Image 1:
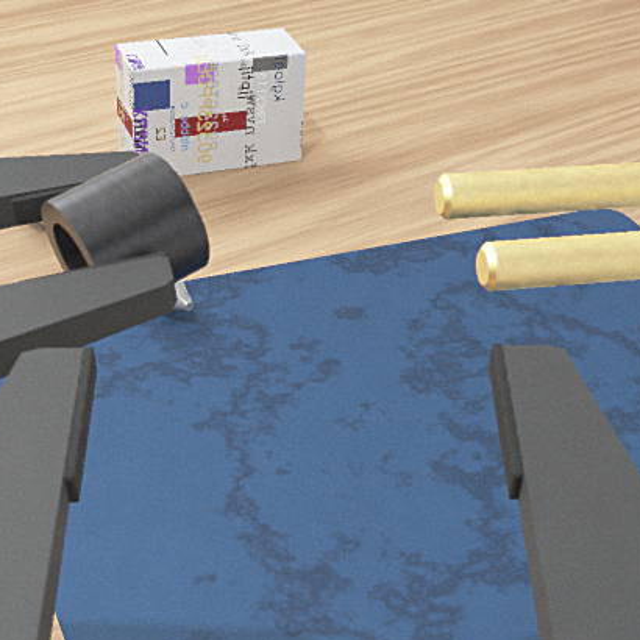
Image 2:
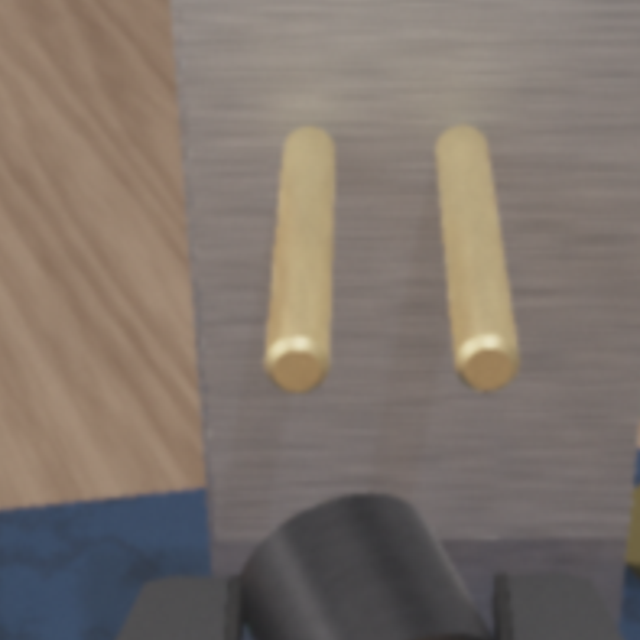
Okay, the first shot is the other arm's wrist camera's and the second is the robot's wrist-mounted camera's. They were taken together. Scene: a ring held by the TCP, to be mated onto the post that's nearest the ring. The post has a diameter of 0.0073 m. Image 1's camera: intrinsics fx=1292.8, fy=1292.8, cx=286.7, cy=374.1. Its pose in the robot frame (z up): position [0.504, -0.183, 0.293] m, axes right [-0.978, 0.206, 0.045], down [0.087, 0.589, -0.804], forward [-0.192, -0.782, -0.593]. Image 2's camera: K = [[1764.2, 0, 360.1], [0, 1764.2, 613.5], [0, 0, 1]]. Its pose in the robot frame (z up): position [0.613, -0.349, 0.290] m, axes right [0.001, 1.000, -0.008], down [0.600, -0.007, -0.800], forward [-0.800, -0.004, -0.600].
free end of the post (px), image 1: [439, 197]
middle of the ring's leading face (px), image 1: [176, 209]
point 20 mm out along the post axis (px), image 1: [318, 204]
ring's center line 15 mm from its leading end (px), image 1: [89, 254]
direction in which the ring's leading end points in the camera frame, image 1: [0.82, -0.48, 0.33]
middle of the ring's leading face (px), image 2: [333, 567]
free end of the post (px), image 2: [296, 369]
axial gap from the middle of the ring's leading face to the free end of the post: 43.1 mm
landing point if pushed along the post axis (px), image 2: [337, 343]
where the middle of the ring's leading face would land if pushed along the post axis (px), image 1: [450, 192]

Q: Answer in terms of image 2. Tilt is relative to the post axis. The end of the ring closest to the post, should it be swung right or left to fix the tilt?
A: It should be swung right.

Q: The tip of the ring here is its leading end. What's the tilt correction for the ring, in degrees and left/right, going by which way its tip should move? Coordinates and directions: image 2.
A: 22° right

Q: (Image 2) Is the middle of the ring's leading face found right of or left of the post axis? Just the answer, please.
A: right

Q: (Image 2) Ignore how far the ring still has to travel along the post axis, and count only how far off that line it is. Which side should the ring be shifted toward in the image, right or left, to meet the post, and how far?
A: Left, 4.4 mm

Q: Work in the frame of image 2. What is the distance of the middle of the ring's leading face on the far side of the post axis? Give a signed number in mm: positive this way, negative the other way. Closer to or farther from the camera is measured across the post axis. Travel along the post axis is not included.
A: -3.6

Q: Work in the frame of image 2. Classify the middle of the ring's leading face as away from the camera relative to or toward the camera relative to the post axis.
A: toward

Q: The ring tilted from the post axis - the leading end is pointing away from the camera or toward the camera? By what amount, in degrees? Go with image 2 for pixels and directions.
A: toward, 13 degrees

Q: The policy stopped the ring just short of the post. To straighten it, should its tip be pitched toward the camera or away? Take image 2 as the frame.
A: Its tip should be pitched away from the camera.

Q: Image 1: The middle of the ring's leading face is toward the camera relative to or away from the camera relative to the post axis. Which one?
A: toward
